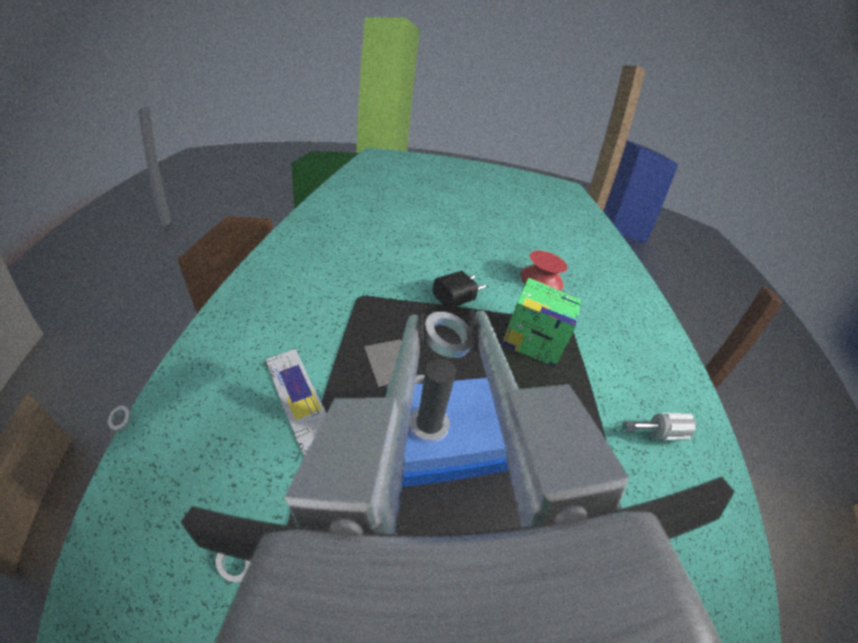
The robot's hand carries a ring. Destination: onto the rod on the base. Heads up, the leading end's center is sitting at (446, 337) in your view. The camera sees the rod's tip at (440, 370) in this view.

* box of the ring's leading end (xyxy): [421, 319, 469, 358]
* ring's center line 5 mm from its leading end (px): (450, 330)
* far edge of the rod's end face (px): (443, 359)
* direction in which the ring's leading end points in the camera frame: [-0.37, 0.68, 0.63]
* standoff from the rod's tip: 16.9 mm
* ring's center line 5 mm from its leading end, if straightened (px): (447, 330)
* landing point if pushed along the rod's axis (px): (441, 361)
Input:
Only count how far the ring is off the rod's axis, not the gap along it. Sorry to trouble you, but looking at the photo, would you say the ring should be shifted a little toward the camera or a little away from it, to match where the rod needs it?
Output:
toward
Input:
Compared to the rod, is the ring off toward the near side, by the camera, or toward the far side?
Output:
Toward the far side, 5.9 mm.
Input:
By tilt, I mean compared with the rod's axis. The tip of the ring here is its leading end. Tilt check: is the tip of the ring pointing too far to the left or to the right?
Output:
left
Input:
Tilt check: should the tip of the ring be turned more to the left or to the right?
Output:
right
